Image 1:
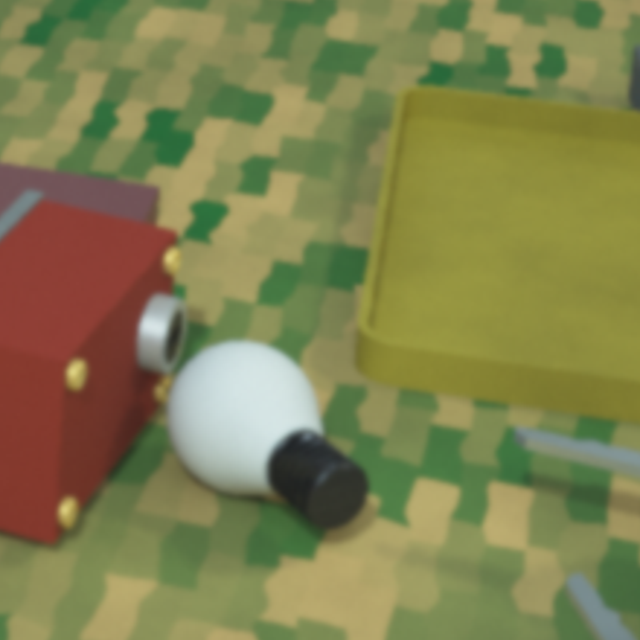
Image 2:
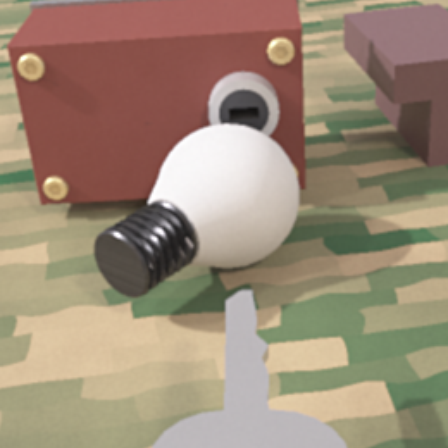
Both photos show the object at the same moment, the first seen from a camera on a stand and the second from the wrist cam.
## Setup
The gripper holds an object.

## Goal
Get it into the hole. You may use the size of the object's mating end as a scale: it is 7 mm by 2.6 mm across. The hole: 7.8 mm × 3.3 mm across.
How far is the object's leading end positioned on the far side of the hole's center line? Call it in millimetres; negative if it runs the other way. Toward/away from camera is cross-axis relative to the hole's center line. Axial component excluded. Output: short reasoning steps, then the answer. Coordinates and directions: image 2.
Image 2: leading end at (246, 296), hole at (243, 113)
Image 1: leading end at (515, 433), hole at (174, 336)
Let g be the gap along the axis, d the offset away from image 2's camera, and s the offset to the right in image 2
s ≈ -0.3 mm
In image 2 it looks 32.0 mm out along the axis: 0.37 g + 0.93 d = 32.0
In image 1 it looks 77.2 mm out along the axis: 0.96 g + 0.12 d + 0.24 s = 77.2
Solving: g = 80.2 mm, d = 2.5 mm
Answer: 2.5
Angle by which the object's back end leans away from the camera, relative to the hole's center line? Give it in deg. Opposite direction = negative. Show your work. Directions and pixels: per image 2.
If it were straight, the object would be seen about 34° from end-on
It's seen about 34° from end-on
Its back end leans 34 - 34 = 0°
Answer: 0
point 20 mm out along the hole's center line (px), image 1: (256, 357)
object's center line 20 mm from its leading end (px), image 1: (607, 456)
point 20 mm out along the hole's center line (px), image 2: (244, 145)
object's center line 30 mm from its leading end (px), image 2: (248, 409)
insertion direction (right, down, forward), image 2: [-0.01, -0.54, 0.84]
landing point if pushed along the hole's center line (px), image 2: (243, 123)
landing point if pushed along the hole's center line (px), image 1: (172, 348)
